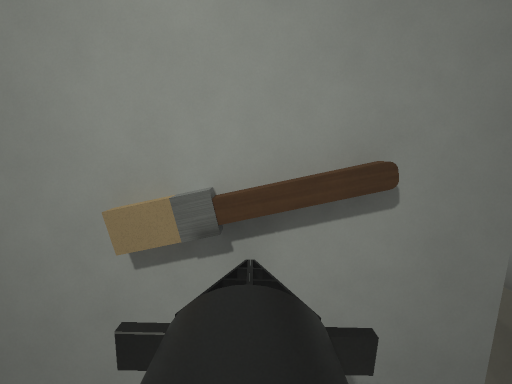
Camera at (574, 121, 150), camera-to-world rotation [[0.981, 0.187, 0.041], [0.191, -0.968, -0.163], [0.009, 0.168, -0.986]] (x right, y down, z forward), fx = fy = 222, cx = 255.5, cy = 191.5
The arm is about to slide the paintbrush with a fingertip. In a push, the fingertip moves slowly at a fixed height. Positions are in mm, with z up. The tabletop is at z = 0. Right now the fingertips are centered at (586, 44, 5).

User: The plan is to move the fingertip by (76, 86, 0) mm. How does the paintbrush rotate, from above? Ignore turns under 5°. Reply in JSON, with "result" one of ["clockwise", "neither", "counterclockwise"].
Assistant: {"result": "counterclockwise"}

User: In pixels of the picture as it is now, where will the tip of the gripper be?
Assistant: (388, 165)
